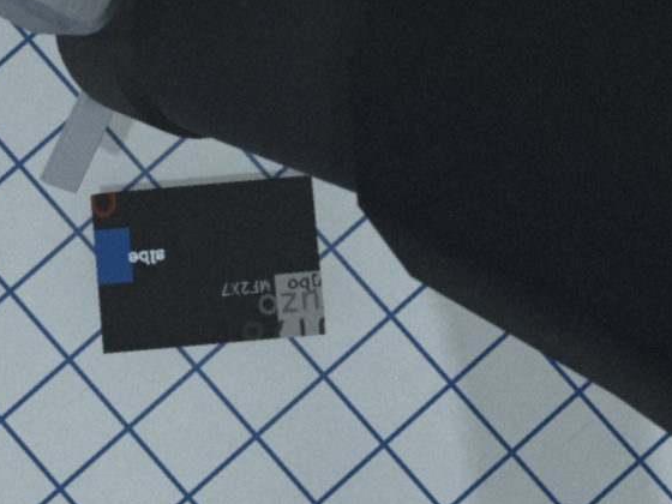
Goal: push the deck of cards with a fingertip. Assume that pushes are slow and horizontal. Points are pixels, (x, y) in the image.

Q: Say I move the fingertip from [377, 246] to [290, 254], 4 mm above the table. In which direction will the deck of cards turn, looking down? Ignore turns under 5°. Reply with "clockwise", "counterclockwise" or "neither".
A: neither
